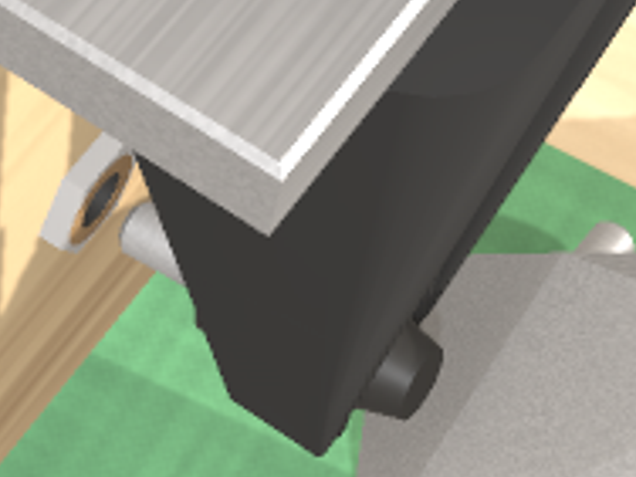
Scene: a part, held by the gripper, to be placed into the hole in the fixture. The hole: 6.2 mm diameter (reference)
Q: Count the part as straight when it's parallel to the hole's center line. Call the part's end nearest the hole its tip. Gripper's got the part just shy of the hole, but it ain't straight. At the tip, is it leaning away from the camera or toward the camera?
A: Away

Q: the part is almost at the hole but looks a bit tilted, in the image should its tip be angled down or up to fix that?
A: its tip should be angled up.

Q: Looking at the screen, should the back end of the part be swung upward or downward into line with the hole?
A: downward
